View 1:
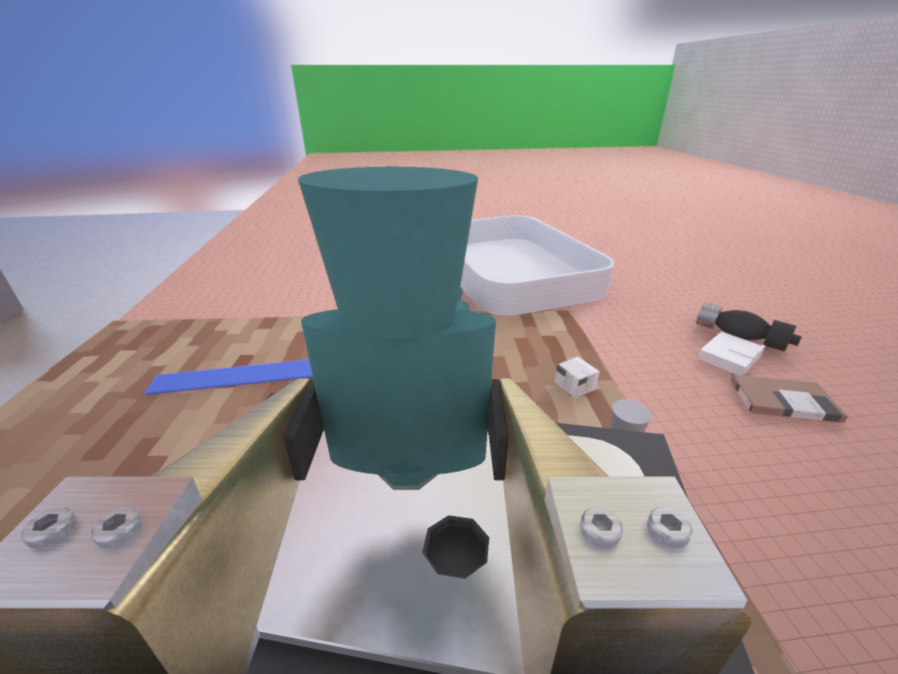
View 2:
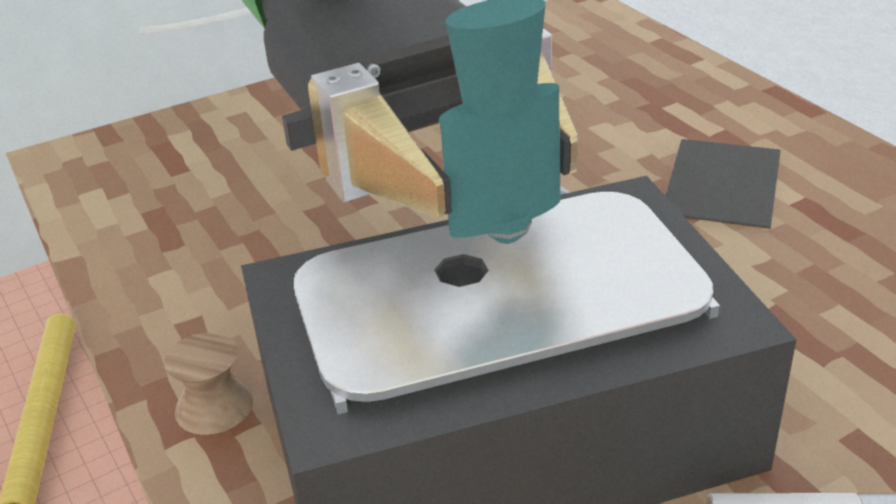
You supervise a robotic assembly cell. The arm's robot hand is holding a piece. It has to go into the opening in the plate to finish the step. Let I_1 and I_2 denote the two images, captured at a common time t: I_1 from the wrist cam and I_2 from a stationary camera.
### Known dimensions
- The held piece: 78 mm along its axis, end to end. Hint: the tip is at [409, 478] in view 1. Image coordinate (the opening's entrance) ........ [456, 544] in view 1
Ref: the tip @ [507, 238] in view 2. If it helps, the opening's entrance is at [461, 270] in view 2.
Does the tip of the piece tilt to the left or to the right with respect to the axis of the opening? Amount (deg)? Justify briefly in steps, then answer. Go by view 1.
Tip at [409, 478]
50 mm back along its center line: [398, 318]
If it were straight, that would be at [397, 315]
The difference has a component of 1.6 px to the right
At about 4.82 px/mm, that's 1.6 / 4.82 = 0.3 mm
Its top leans asin(0.3 / 50) = 0° that way
=> 0 degrees

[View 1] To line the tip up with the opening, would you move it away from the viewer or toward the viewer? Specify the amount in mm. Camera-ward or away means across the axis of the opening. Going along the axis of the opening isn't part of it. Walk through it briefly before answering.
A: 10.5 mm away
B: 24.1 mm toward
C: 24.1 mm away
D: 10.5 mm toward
View 1: tip at [409, 478], opening at [456, 544]
View 2: tip at [507, 238], opening at [461, 270]
Let g be the gap along the axis, d the offset away from view 1's camera, and s the offset to the right in view 1
s ≈ -12.0 mm
In view 1 it looks 15.9 mm out along the axis: 0.54 g + 0.84 d + 0.07 s = 15.9
In view 2 it looks 9.6 mm out along the axis: 0.8 g - 0.53 d - 0.29 s = 9.6
Solving: g = 14.6 mm, d = 10.5 mm
=> D

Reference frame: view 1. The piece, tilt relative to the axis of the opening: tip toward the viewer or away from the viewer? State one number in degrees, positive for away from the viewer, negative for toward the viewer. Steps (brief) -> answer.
If it were straight, the piece would be seen about 41° from end-on
It's seen about 39° from end-on
Its top leans 41 - 39 = 2° toward the viewer, so its tip points away from the viewer
=> 2
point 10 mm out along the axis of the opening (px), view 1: [456, 521]
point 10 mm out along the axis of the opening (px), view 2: [459, 246]
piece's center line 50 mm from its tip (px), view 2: [500, 100]
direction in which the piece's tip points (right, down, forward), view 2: [0.07, 0.82, 0.57]
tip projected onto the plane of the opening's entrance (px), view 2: [508, 273]
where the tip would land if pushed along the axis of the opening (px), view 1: [412, 513]

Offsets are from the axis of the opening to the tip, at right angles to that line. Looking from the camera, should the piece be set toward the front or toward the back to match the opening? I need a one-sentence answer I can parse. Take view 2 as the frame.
It should be set toward the back.

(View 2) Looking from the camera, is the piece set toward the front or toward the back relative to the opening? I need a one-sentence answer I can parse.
It is set toward the front.
